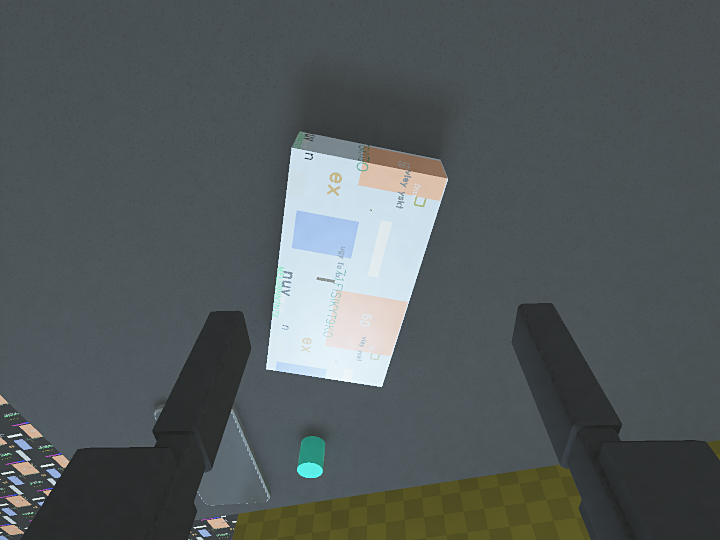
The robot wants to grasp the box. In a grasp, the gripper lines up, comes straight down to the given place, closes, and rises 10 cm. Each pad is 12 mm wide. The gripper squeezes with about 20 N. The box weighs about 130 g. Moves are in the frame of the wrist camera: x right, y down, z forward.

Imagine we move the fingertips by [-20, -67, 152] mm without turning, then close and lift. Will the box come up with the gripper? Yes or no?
No

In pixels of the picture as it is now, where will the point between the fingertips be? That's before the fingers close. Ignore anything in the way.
[336, 187]

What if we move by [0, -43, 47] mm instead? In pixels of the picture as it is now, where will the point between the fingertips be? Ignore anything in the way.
[374, 197]

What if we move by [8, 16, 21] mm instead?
[401, 367]

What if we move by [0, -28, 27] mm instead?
[376, 232]

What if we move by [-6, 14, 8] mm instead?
[356, 373]

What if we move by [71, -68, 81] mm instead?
[527, 155]

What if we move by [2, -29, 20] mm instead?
[383, 229]
